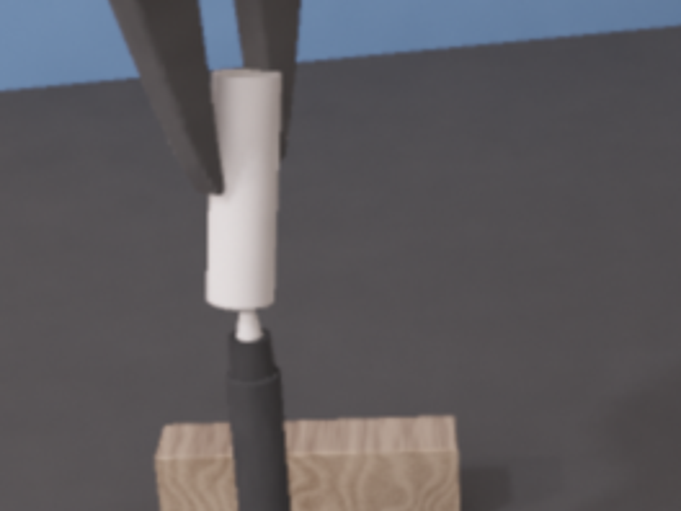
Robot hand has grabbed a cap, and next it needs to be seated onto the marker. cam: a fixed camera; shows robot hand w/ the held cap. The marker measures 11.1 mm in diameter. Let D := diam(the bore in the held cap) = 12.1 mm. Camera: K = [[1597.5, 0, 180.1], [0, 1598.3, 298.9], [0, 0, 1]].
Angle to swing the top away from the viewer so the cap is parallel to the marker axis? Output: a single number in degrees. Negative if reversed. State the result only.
-7
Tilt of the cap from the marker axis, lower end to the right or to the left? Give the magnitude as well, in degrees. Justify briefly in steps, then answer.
Lower end at (240, 300)
50 mm back along its center line: (246, 82)
If it were straight, that would be at (221, 88)
The difference has a component of 25.4 px to the right
At about 4.57 px/mm, that's 25.4 / 4.57 = 5.6 mm
Its top leans asin(5.6 / 50) = 6° that way, so its lower end points to the left
Final answer: 6° left
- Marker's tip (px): (247, 311)
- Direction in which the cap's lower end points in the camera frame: [-0.02, 0.97, 0.26]
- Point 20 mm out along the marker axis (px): (240, 228)
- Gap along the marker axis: 2.2 mm
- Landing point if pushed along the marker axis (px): (241, 309)
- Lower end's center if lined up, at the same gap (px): (246, 302)
